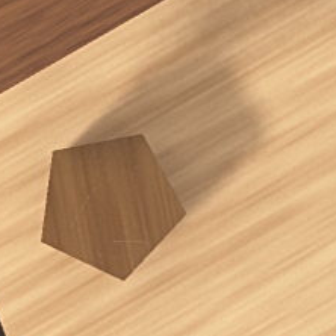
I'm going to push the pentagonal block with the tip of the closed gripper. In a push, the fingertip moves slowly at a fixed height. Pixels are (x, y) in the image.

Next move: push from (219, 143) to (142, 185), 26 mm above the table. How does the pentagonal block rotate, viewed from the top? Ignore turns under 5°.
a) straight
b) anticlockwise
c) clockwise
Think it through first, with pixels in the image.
In the image, it goes mostly left.
The center of mass is at (110, 203).
The push's line passes through the center of mass.
Pushing left, through the center of mass, slides it with almost no turn.
Answer: a
